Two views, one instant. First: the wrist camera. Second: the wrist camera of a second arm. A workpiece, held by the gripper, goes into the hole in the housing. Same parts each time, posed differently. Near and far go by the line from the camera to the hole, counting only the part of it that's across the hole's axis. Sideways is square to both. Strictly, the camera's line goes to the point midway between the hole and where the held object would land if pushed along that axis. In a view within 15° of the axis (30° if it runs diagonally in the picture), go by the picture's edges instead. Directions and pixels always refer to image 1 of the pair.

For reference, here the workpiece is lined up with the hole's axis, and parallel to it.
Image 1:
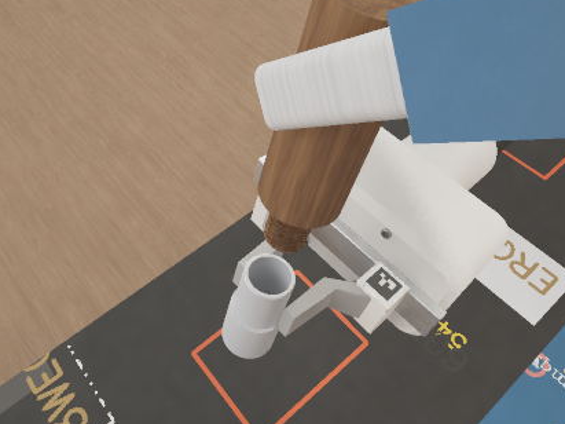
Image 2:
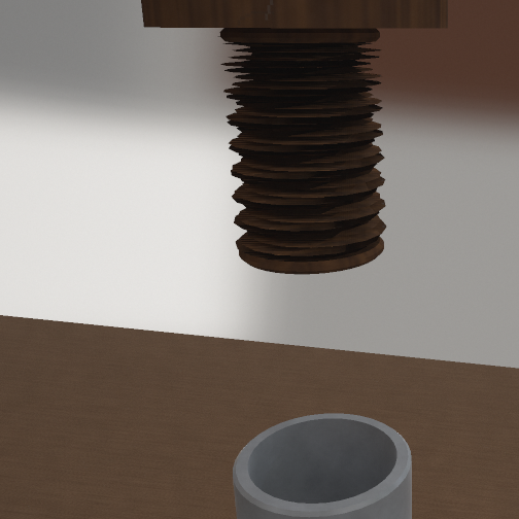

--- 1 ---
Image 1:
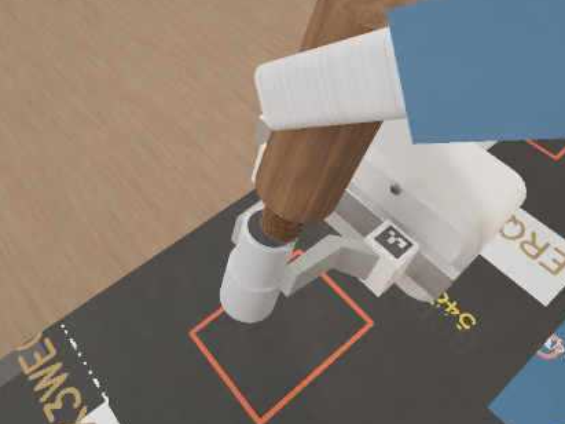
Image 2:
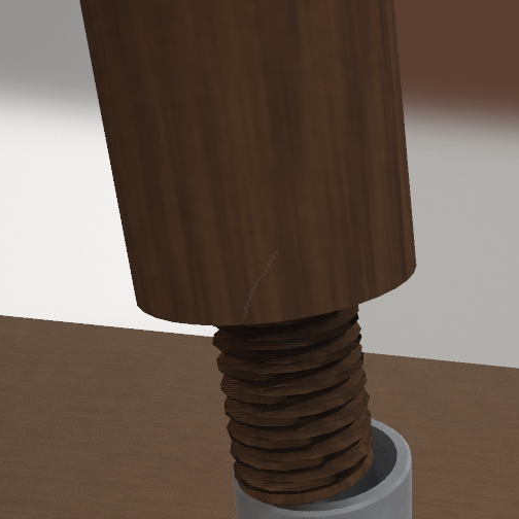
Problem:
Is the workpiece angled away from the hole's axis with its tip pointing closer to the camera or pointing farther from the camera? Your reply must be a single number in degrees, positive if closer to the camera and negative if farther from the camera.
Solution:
-4

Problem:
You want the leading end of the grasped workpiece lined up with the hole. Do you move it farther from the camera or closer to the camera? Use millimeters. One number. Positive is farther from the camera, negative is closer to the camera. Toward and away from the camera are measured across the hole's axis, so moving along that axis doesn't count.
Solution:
-1.9
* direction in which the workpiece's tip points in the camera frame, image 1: [-0.22, 0.63, 0.74]

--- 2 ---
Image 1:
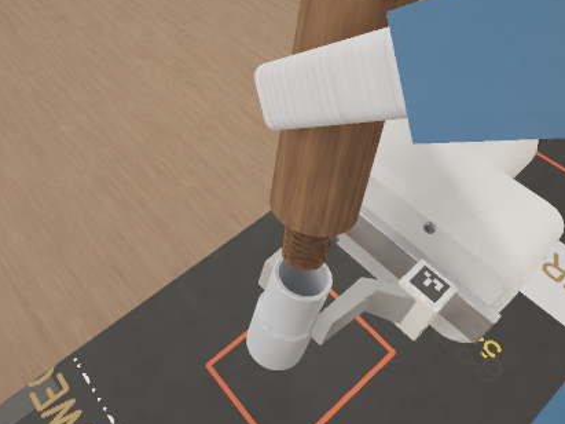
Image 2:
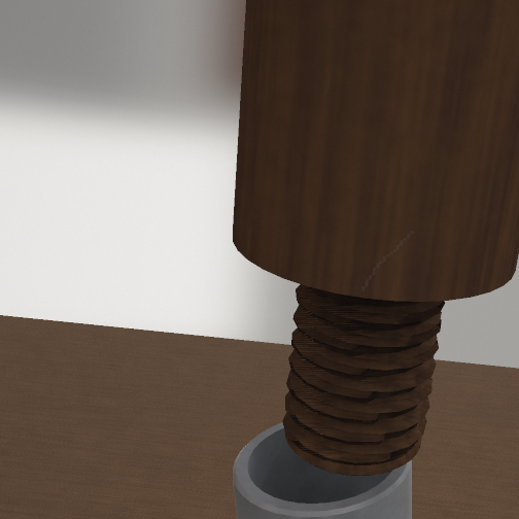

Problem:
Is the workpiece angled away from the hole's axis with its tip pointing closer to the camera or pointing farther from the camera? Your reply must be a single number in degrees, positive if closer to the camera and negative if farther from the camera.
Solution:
5

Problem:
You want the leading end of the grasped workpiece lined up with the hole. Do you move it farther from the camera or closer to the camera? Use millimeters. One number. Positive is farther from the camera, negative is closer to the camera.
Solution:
-4.2
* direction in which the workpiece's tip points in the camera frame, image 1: [-0.10, 0.79, 0.60]

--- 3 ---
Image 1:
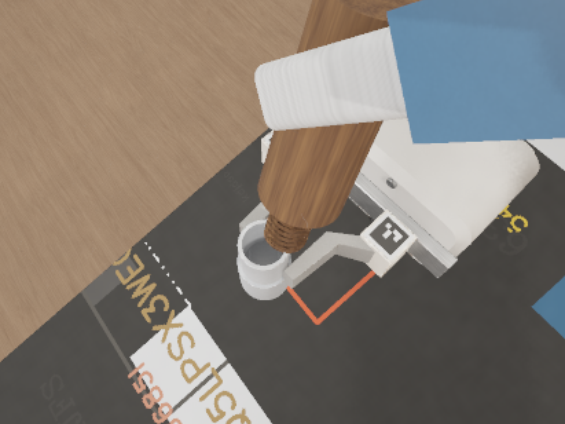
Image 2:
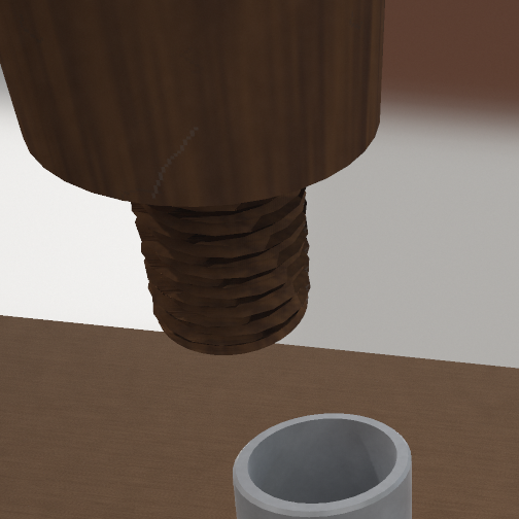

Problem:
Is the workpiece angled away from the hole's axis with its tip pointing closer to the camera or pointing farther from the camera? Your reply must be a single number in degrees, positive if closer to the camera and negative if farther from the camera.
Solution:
19

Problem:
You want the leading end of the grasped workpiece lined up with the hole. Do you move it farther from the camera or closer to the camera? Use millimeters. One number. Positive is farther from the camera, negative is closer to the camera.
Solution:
3.5
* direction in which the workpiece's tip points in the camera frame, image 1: [-0.20, 0.69, 0.69]

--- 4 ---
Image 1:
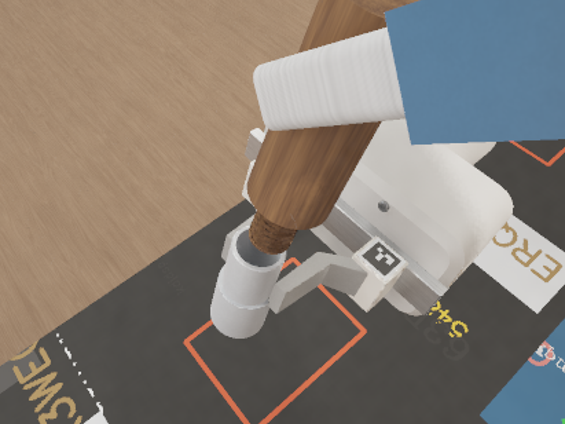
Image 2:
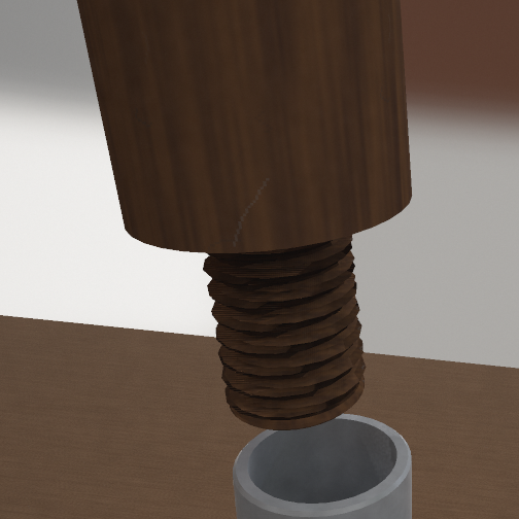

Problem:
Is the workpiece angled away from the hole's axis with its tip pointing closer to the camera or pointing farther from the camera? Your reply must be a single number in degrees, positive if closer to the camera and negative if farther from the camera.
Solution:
2

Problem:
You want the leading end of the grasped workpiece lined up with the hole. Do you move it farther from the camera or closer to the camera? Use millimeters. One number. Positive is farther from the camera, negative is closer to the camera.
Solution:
1.2
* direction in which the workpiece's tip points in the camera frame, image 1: [-0.28, 0.69, 0.67]
